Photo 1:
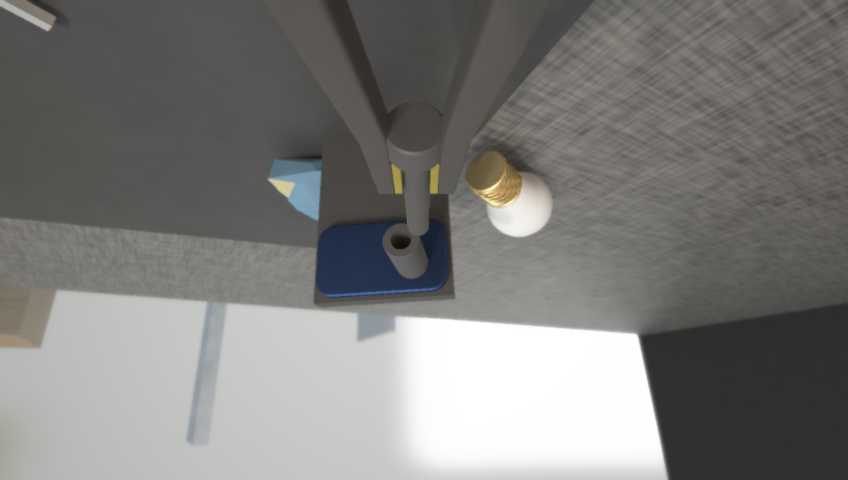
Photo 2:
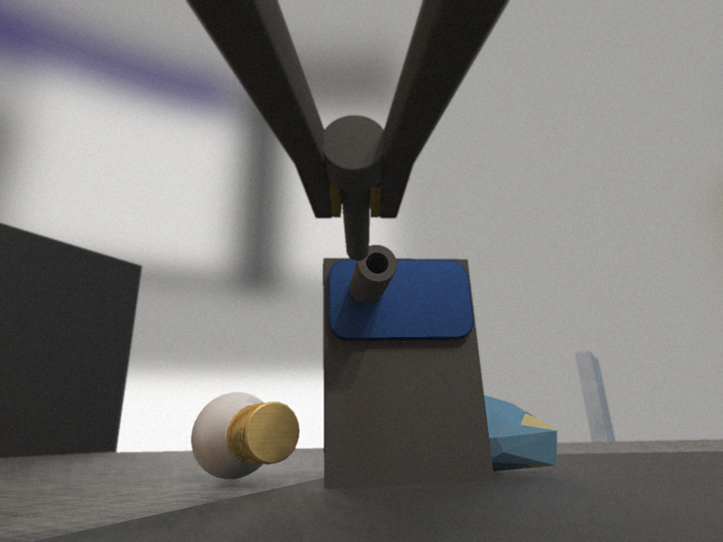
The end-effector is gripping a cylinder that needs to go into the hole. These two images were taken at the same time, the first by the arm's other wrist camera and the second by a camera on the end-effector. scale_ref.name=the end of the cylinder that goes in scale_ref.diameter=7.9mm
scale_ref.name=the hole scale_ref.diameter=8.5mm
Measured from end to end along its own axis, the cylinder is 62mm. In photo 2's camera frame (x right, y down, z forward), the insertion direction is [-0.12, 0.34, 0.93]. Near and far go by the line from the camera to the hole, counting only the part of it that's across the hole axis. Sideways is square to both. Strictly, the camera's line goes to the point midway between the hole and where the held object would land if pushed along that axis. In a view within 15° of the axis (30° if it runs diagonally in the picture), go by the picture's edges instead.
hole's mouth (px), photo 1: [400, 239]
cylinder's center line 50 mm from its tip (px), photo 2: [355, 170]
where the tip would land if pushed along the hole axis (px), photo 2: [354, 263]
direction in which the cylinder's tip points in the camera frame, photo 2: [0.00, 0.35, 0.94]
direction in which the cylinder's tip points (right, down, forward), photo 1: [0.00, 0.35, 0.94]
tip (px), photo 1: [418, 225]
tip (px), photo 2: [357, 250]
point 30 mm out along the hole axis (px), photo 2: [391, 229]
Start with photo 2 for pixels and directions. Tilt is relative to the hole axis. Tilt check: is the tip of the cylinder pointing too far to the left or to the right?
right
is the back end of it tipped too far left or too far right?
left
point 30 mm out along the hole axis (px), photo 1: [385, 208]
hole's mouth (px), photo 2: [377, 262]
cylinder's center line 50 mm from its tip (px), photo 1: [415, 153]
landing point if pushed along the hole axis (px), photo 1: [422, 237]
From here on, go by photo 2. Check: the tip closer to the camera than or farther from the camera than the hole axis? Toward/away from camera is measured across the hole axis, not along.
closer
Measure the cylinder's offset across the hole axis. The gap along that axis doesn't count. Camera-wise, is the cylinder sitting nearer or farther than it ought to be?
nearer
